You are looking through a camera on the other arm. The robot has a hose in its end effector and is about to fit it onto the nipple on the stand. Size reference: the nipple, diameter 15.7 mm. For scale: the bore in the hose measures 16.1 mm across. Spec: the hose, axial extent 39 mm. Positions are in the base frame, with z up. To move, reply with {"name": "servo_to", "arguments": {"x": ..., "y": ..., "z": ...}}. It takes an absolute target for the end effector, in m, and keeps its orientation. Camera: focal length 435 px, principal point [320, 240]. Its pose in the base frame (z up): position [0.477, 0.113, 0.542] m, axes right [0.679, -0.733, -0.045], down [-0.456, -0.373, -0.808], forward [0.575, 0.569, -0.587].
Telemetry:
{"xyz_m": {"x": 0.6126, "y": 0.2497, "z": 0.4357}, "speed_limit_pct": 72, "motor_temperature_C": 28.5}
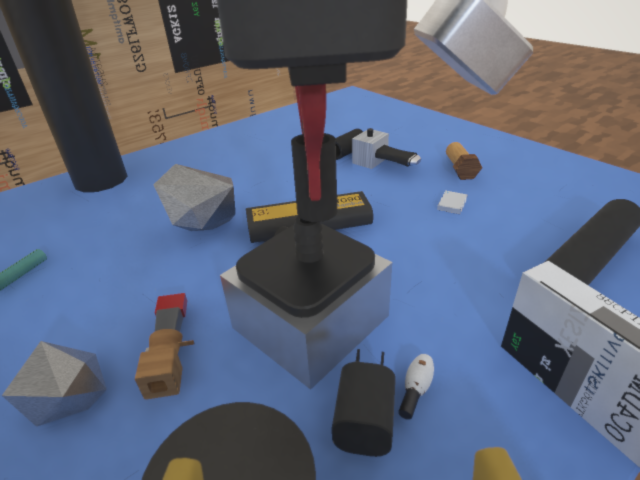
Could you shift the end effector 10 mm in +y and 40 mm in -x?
{"name": "servo_to", "arguments": {"x": 0.5726, "y": 0.2597, "z": 0.4357}}

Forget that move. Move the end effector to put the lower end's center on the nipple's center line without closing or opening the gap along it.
{"name": "servo_to", "arguments": {"x": 0.6085, "y": 0.2534, "z": 0.4357}}
